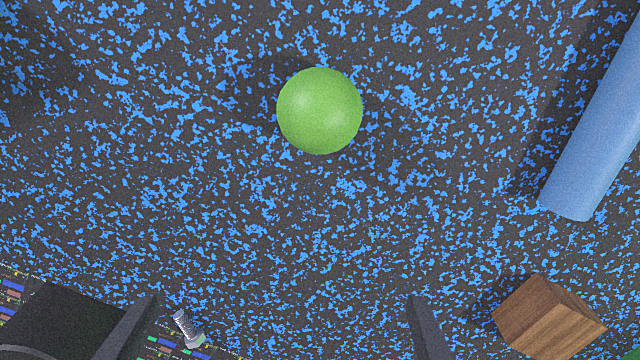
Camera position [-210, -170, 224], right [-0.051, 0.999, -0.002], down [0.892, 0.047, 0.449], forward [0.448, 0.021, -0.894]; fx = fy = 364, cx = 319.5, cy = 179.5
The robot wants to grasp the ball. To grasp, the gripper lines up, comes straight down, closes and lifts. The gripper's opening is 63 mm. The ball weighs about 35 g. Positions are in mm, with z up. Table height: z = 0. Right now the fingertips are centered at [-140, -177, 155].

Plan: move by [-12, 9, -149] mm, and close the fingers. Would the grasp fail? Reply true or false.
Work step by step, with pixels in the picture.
Open fingertips: [269, 105] and [373, 105]
Their height above the table: 7 mm
Way in: clear.
The fingers overlap it by 41 mm from their tips.
Width at the pads: 47 mm
Once gripped, the pads press on it head-on.
Weight: about 35 g
Center of mass: [319, 111], 1 mm horizontally from the middle of where it's gripped
The pads can hold that.
Answer: false

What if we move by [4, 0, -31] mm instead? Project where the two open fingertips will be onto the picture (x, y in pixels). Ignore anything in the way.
[197, 241] and [385, 241]

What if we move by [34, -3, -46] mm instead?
[207, 280] and [361, 280]

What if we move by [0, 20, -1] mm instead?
[237, 304] and [482, 303]

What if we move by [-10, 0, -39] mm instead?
[200, 193] and [386, 193]

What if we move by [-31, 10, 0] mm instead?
[182, 200] and [472, 200]
